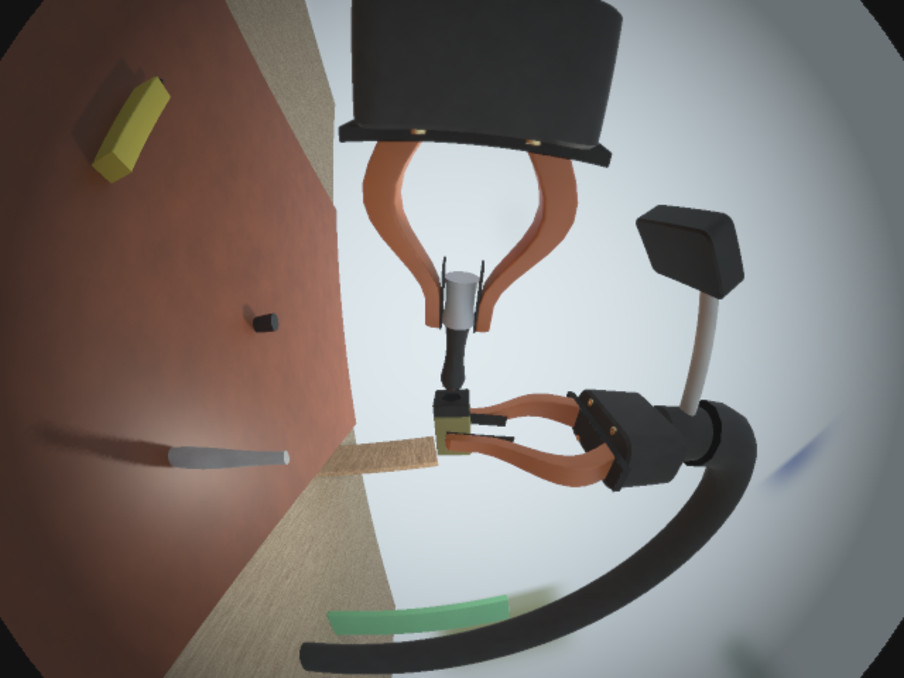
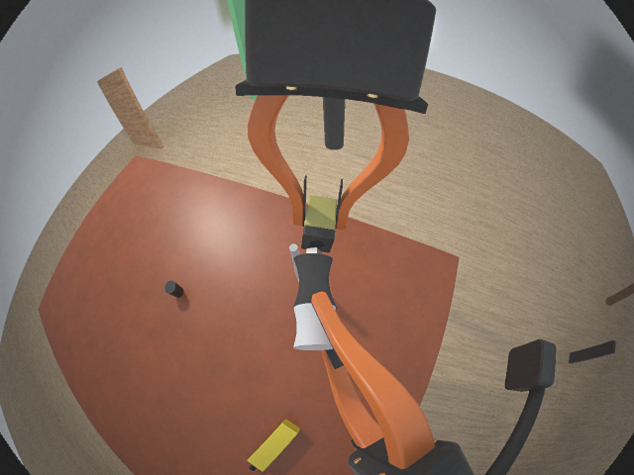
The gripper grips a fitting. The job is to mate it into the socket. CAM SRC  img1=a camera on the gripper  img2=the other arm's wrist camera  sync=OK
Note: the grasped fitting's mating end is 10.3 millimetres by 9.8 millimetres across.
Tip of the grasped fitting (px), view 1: [452, 386]
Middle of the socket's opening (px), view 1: [451, 397]
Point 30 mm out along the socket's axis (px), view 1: [448, 344]
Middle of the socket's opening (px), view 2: [316, 244]
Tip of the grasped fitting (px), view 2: [313, 251]
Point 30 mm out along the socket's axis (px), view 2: [311, 288]
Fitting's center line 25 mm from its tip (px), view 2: [314, 287]
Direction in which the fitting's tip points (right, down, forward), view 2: [-0.03, -0.78, 0.62]
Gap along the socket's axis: 5.8 mm
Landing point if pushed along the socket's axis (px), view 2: [314, 243]
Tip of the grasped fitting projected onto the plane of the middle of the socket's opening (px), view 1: [452, 395]

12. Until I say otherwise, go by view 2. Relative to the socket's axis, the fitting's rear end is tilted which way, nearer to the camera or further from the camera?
Nearer

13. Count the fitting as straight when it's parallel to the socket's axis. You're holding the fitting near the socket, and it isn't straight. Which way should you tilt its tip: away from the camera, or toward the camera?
toward

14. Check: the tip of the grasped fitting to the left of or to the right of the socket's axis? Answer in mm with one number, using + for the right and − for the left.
-1.8

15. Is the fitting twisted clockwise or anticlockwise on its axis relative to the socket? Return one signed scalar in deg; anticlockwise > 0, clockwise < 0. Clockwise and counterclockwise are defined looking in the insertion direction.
0

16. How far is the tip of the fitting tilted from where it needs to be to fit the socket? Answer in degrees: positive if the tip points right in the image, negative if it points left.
-7°

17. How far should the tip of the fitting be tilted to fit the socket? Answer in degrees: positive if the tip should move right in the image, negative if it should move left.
+7°

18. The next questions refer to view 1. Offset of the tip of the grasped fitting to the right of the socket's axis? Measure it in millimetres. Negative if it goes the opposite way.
0.6

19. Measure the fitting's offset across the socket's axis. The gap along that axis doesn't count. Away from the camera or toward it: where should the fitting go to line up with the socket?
Toward it
